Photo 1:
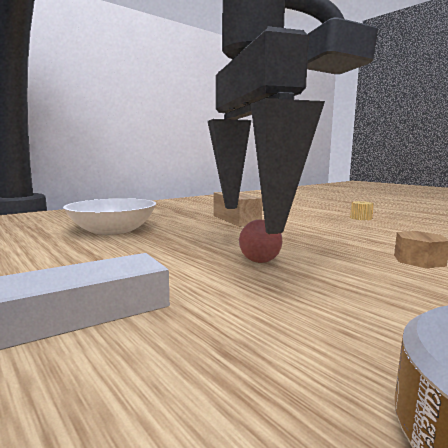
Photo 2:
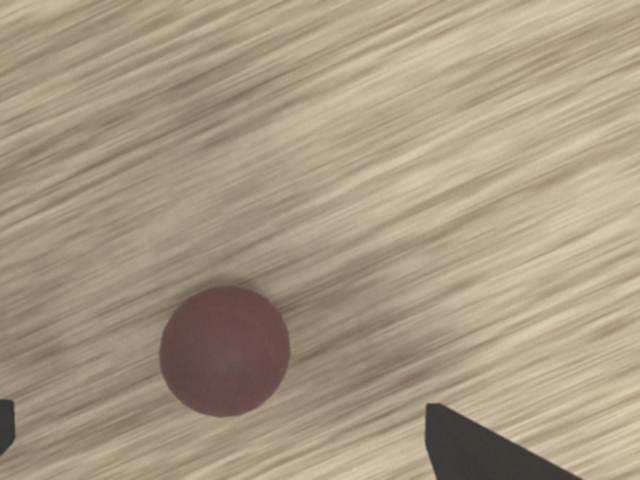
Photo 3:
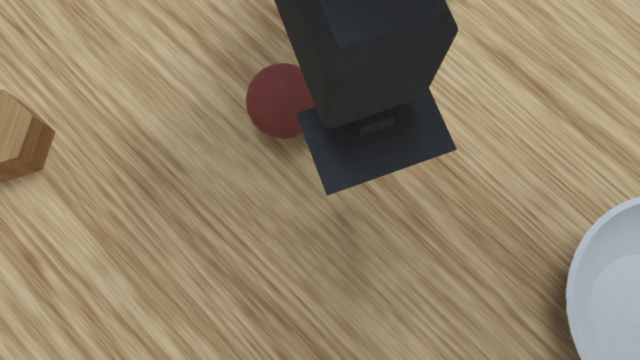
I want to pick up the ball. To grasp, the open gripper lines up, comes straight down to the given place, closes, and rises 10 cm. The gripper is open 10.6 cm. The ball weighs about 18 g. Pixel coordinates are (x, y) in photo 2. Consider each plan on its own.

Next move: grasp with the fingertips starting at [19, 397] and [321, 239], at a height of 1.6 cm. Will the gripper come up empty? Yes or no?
Yes

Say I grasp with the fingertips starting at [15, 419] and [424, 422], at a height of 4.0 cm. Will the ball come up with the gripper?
No
